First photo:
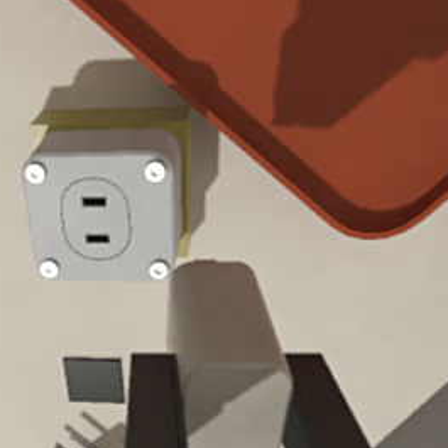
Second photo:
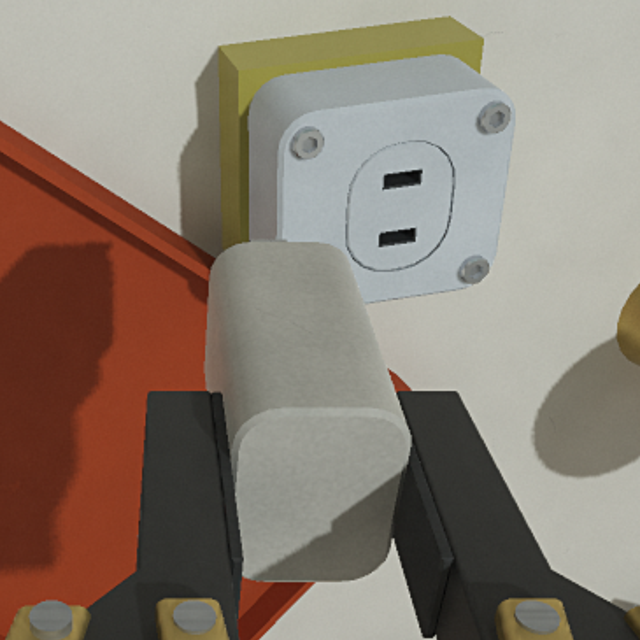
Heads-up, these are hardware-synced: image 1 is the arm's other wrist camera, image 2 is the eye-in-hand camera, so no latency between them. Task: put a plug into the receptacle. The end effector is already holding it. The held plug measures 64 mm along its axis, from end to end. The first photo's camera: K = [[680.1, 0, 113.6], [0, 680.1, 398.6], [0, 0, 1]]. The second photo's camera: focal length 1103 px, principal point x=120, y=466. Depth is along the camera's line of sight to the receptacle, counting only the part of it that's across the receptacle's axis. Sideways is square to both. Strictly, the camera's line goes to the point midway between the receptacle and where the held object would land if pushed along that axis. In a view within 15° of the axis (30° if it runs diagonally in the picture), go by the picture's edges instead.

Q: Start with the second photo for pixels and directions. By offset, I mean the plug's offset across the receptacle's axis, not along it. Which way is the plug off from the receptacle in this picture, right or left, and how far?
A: Left, 27.1 mm

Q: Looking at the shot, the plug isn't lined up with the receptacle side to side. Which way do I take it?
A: Right

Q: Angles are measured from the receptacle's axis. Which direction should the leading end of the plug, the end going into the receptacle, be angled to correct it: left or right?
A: left

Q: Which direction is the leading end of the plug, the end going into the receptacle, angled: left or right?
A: right

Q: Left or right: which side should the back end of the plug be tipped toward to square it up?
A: Right

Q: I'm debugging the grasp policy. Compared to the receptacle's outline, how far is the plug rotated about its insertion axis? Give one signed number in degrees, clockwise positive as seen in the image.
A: 4°

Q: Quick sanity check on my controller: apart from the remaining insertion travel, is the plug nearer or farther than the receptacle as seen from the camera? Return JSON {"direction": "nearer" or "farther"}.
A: {"direction": "nearer"}

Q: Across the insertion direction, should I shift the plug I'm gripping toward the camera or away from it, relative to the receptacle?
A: I should shift it away from the camera.

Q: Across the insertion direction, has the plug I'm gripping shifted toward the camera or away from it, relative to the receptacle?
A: It has shifted toward the camera.
